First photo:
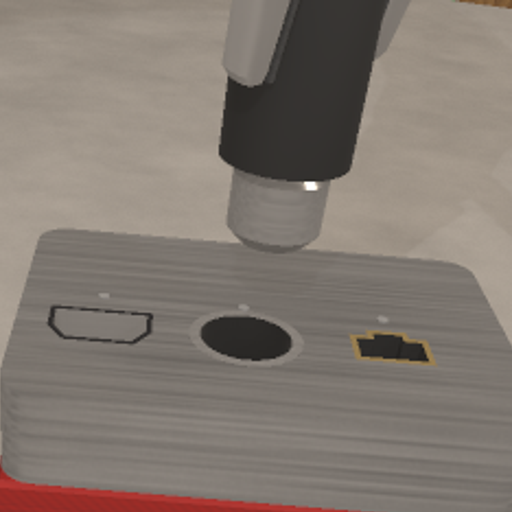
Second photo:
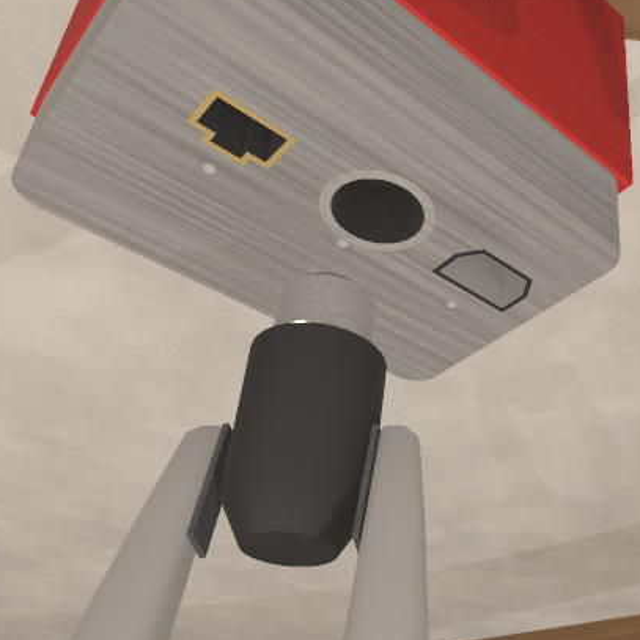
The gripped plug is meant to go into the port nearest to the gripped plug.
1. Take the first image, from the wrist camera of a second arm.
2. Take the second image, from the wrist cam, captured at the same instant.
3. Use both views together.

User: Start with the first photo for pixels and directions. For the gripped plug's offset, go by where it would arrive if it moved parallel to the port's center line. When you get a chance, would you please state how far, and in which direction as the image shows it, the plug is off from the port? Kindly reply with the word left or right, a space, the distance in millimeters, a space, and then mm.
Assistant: right 1.4 mm
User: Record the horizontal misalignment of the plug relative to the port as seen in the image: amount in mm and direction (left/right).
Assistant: 1.4 mm right
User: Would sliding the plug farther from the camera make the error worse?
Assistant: Yes
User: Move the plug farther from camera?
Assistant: No
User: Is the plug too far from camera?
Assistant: Yes
